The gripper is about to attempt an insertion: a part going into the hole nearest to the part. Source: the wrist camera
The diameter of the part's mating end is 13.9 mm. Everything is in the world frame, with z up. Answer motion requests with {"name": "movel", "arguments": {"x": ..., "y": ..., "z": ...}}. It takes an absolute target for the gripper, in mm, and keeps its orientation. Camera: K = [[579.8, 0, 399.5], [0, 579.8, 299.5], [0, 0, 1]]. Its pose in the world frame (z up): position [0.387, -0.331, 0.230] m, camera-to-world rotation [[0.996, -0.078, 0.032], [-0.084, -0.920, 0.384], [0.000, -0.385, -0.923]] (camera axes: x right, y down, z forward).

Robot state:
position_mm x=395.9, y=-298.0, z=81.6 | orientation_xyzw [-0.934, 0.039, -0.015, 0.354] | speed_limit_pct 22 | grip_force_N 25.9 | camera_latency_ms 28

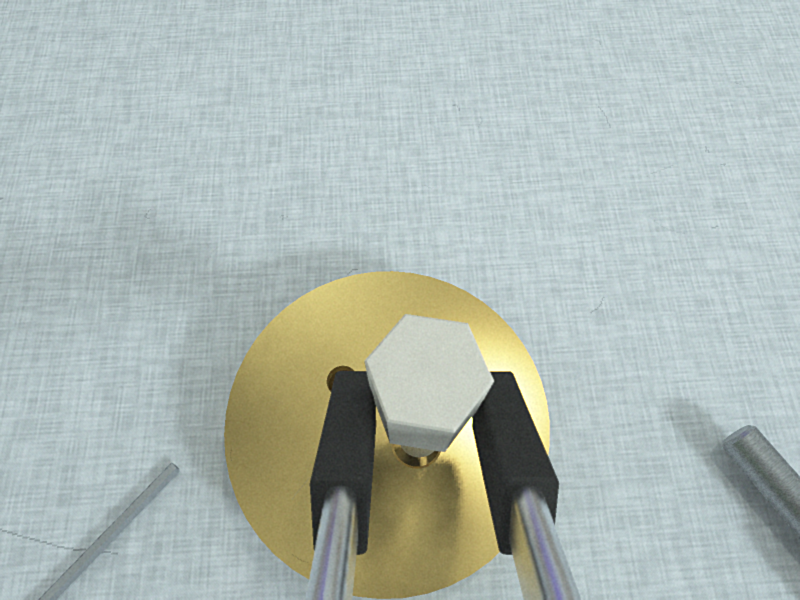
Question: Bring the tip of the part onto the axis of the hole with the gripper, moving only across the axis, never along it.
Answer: {"name": "movel", "arguments": {"x": 395.2, "y": -298.9, "z": 81.6}}
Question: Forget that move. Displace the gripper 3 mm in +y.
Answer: {"name": "movel", "arguments": {"x": 395.9, "y": -295.0, "z": 81.6}}
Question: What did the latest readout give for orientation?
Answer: [-0.934, 0.039, -0.015, 0.354]
